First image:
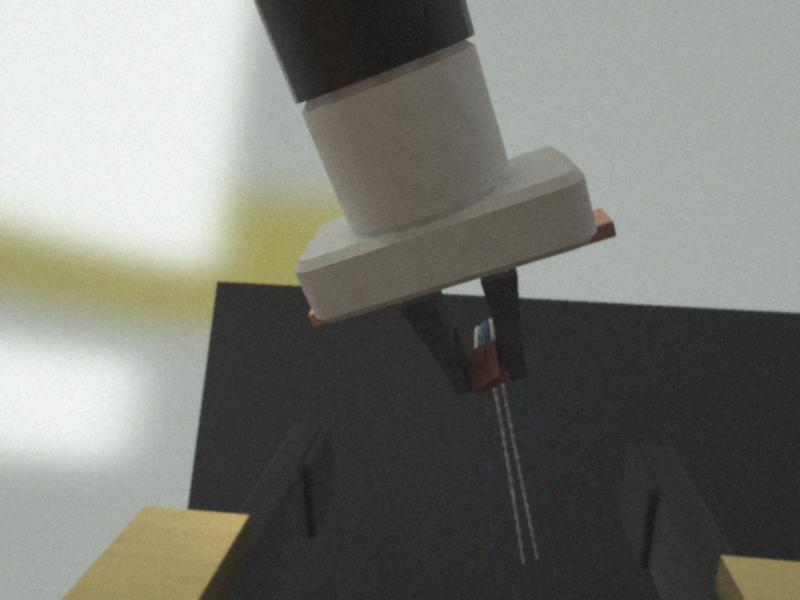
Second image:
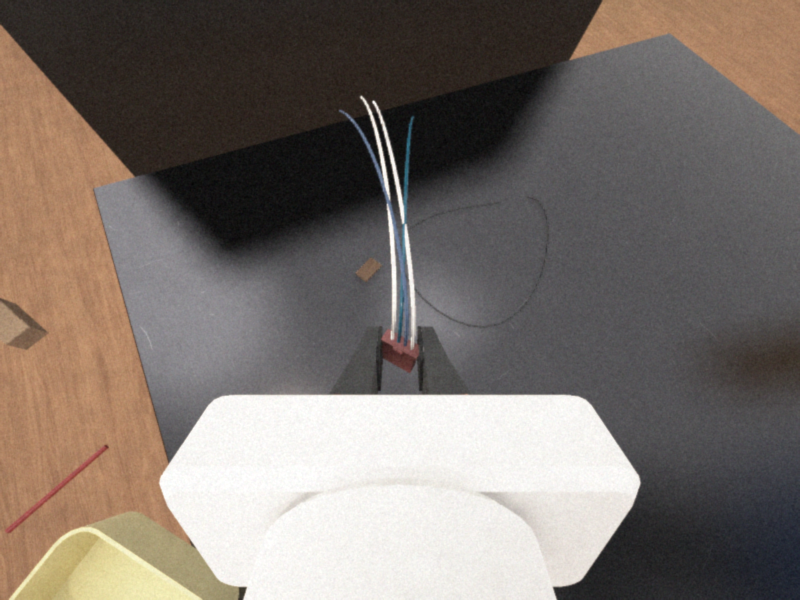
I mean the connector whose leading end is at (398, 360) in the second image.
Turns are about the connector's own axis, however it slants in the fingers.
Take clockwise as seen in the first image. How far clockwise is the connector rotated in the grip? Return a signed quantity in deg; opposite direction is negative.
-29
